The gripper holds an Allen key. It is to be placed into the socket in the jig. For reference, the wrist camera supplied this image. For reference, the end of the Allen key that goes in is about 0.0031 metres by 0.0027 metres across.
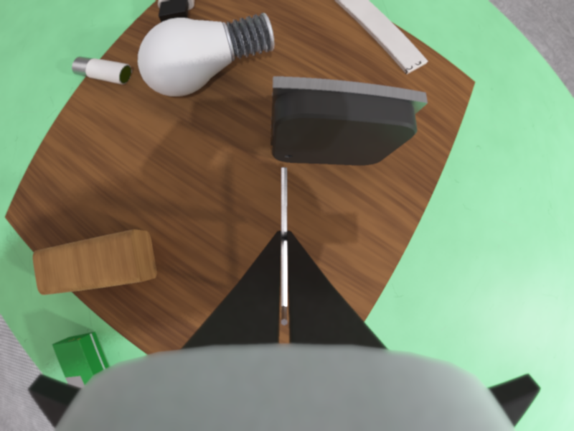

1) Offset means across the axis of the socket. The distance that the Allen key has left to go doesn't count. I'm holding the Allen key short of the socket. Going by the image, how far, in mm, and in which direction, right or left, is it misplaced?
2.2 mm, left
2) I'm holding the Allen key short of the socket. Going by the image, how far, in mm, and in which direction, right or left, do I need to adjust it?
2.2 mm, right
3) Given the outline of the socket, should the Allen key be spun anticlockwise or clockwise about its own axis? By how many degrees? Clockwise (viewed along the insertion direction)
Can't tell exactly from this view: probably between 38° clockwise and 40° anticlockwise. I'd look again from closer, or from another side.
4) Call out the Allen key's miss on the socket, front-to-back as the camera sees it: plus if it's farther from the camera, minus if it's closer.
-2.9 mm
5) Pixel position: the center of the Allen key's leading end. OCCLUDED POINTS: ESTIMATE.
(284, 167)
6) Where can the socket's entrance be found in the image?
(288, 156)
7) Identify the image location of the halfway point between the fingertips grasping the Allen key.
(284, 233)
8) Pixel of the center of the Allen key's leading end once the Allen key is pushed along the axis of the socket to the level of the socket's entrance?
(284, 154)
